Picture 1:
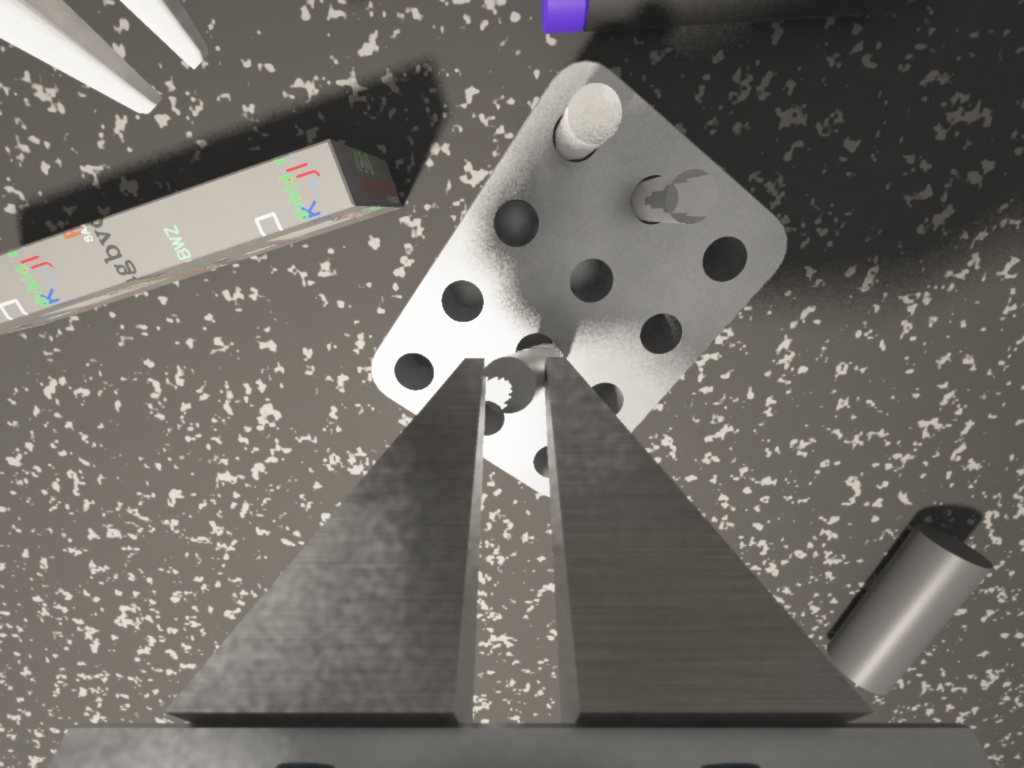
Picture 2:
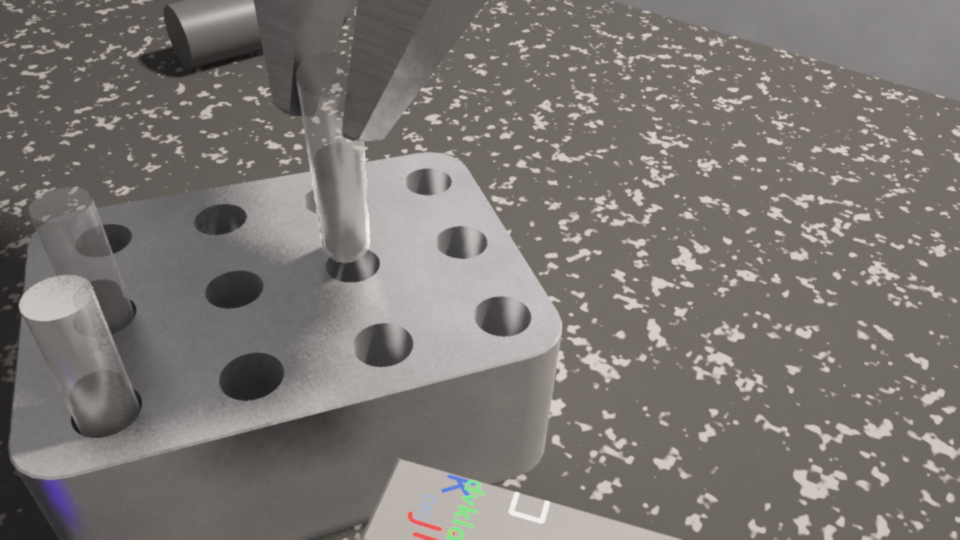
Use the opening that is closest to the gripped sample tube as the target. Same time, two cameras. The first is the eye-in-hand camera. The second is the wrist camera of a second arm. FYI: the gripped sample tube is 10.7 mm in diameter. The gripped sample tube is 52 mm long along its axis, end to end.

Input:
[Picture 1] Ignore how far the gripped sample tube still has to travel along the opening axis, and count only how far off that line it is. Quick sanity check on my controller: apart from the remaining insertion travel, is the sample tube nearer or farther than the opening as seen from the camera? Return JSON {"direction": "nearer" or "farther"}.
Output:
{"direction": "farther"}
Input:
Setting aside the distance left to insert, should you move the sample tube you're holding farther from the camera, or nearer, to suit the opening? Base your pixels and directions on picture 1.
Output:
Nearer
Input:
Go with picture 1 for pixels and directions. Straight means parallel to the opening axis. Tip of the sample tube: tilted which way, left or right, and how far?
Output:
9° to the right
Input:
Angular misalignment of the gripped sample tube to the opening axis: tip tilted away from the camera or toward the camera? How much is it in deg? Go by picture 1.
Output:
away, 14°
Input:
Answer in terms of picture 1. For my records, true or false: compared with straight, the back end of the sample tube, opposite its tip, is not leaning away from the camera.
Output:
True
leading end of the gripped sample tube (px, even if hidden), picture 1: (546, 361)
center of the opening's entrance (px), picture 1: (535, 353)
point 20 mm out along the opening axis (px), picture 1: (539, 375)
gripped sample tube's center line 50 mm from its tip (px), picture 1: (509, 384)
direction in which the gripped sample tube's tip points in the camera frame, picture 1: [0.21, -0.13, 0.97]
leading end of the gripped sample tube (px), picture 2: (346, 244)
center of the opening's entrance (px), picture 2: (352, 264)
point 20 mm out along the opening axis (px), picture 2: (346, 192)
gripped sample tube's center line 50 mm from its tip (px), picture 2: (329, 83)
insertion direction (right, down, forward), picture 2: [-0.03, 0.75, 0.66]
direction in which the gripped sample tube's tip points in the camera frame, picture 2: [-0.09, 0.53, 0.85]
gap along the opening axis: 3.4 mm
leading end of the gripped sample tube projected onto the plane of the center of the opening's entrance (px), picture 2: (347, 256)
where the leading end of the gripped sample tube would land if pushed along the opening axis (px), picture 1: (545, 358)
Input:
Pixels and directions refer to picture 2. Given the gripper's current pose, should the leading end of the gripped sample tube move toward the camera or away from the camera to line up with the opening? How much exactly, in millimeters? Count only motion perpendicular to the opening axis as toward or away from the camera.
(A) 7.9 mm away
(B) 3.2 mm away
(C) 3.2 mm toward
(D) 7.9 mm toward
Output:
C
